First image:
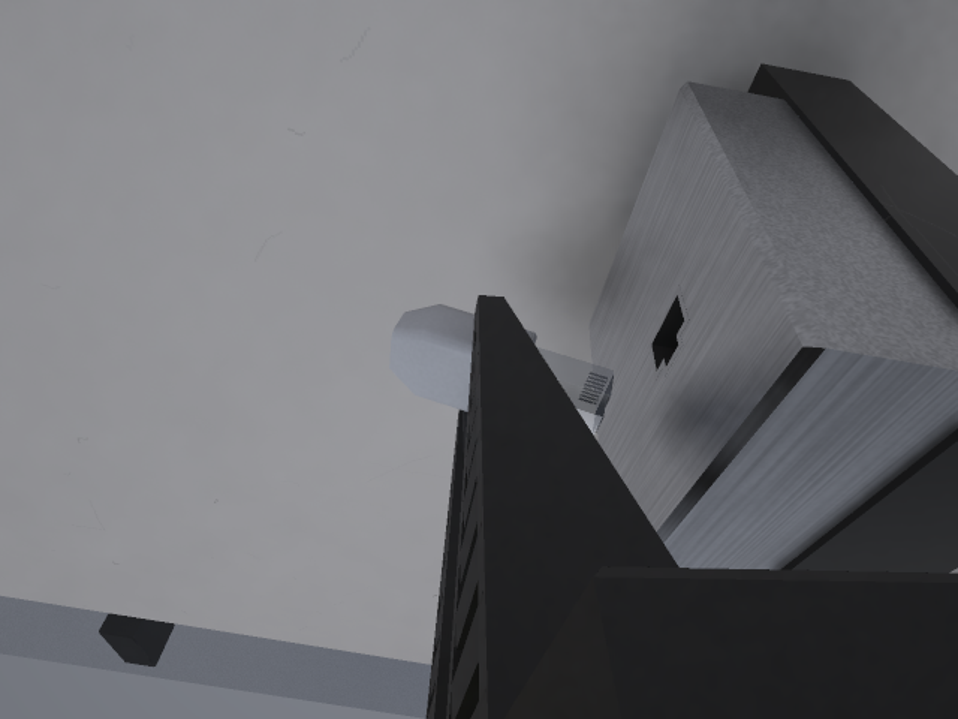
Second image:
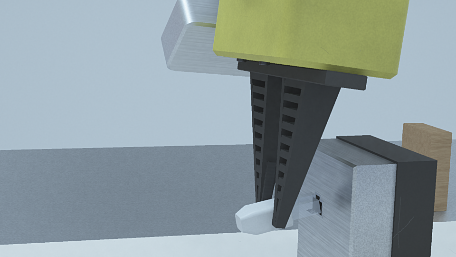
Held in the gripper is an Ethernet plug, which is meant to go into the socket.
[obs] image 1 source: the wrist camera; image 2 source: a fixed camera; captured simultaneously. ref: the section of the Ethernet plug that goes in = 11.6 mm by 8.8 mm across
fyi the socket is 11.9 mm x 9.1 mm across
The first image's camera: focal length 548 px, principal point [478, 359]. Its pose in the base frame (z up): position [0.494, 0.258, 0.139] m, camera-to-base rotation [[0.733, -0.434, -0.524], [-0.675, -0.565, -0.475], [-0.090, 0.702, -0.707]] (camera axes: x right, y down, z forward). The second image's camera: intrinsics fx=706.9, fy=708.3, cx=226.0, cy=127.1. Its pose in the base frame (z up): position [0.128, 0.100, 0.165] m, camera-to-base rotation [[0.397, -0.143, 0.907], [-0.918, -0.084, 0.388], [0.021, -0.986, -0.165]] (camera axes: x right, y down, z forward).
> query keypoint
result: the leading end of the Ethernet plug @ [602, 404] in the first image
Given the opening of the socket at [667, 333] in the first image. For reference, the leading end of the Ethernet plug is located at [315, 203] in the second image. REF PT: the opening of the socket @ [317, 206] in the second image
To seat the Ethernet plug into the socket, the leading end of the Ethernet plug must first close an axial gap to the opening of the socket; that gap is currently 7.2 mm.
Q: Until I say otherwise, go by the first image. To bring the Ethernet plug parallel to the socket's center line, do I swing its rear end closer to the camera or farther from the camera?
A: Closer
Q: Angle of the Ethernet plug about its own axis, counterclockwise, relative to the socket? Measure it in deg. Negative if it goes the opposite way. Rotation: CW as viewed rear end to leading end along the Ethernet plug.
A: +2
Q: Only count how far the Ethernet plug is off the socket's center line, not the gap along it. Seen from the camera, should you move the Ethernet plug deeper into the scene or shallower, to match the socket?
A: Shallower
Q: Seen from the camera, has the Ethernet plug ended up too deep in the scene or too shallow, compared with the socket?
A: Too deep
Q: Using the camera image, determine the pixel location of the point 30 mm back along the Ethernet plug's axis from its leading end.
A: [447, 356]
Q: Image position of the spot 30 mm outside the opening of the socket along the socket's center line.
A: [494, 304]
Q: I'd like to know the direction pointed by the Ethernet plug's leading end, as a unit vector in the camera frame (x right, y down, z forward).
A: [0.95, 0.29, -0.09]
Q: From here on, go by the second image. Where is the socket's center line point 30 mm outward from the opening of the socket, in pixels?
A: [261, 209]
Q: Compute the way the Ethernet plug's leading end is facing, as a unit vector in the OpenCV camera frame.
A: [0.95, -0.21, 0.23]
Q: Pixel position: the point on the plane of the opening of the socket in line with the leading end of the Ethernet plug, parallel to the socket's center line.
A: [329, 202]
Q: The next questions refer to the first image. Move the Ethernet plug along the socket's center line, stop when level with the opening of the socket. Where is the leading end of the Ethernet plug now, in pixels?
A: [641, 411]
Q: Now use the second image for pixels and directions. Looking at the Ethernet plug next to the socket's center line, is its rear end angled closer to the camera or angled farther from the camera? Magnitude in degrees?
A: Farther, 3°
